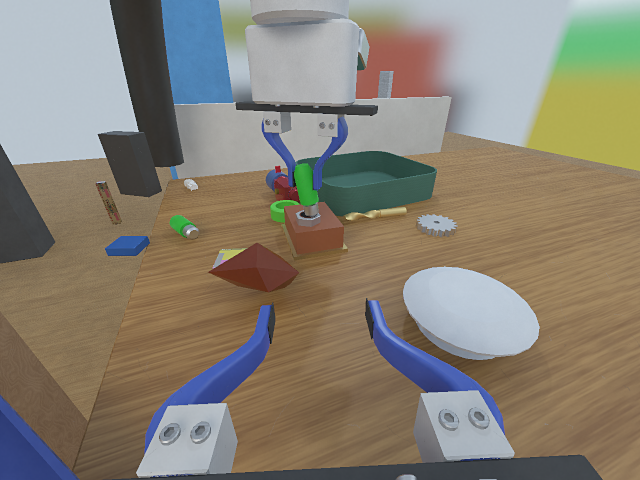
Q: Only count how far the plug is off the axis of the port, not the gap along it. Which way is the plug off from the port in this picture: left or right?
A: right
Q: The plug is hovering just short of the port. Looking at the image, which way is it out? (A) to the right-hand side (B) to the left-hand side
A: A
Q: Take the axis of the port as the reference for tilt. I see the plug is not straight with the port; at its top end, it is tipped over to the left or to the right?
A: It is tipped to the left.
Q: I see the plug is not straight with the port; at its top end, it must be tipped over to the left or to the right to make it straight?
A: It must be tipped to the right.
